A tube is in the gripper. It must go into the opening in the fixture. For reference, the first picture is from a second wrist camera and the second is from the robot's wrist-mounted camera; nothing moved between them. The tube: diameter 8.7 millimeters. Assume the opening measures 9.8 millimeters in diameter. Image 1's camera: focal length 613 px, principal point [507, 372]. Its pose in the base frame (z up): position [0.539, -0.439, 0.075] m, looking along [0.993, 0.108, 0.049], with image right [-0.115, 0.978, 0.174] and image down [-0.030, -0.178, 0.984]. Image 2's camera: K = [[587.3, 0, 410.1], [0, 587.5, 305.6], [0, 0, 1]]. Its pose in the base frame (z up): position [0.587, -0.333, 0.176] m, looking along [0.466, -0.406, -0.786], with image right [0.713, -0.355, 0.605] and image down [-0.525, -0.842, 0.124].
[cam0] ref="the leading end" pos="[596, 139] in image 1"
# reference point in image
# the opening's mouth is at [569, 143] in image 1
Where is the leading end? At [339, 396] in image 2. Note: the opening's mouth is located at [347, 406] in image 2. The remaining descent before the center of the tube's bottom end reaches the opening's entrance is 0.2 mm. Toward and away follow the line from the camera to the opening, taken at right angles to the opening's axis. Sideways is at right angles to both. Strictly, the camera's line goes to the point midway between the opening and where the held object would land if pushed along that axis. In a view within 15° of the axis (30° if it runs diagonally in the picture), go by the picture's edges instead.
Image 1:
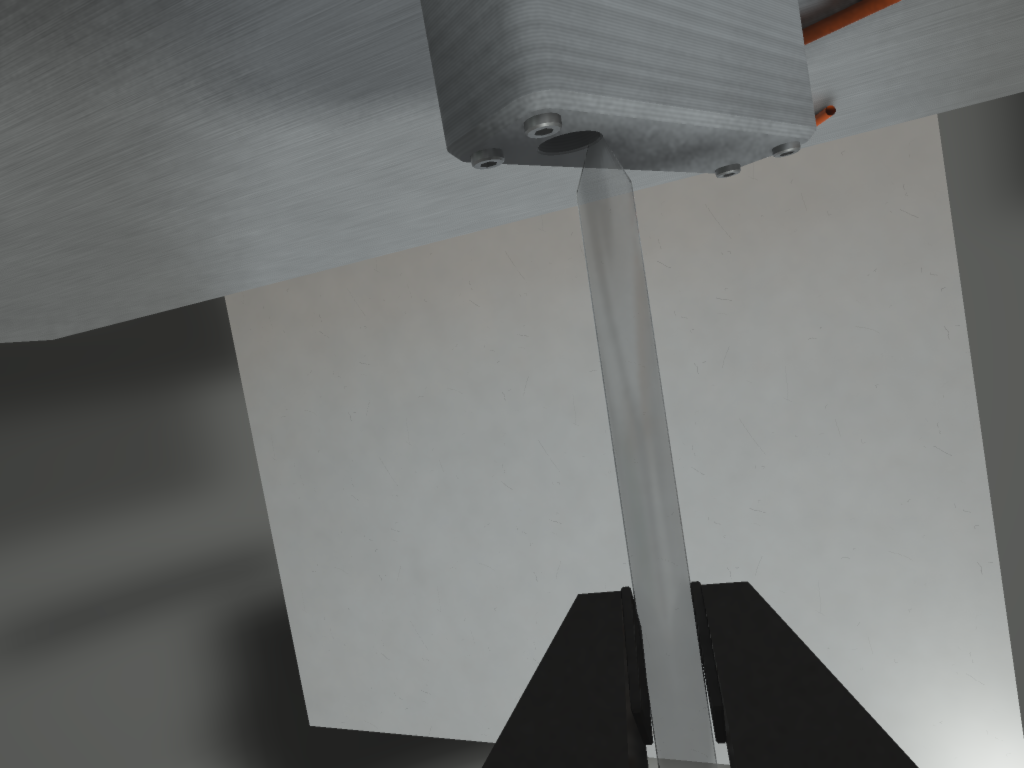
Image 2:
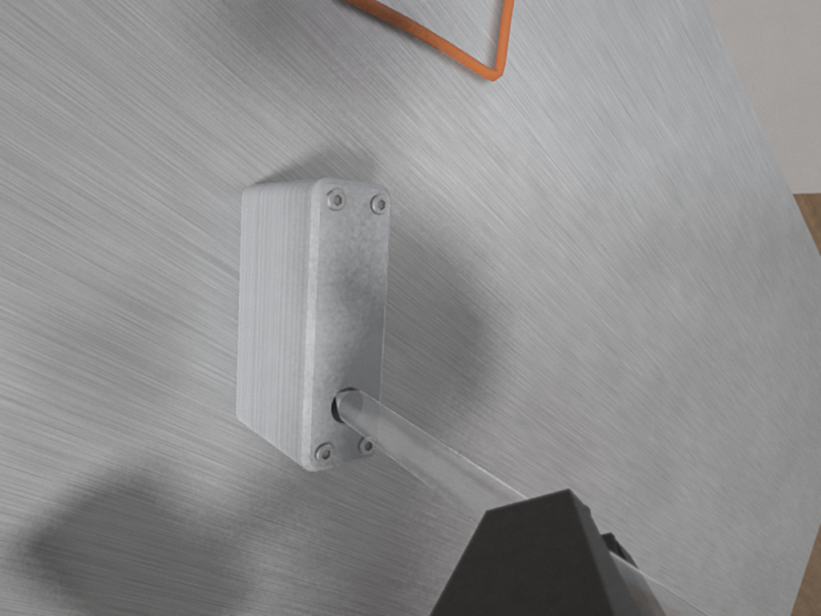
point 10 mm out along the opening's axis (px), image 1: [580, 207]
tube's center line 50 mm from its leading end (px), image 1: [643, 459]
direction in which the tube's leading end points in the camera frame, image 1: [-0.14, -0.99, 0.03]
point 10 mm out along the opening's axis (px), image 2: [368, 416]
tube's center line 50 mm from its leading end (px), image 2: [459, 481]
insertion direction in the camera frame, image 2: [-0.61, -0.12, 0.79]
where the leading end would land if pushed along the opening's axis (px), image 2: [338, 396]
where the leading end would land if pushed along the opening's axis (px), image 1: [596, 137]
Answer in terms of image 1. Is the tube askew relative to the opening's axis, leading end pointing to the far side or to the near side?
far side
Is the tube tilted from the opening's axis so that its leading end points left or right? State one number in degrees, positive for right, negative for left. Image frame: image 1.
1.3
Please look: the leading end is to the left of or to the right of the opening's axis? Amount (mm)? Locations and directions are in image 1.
right, 4.2 mm
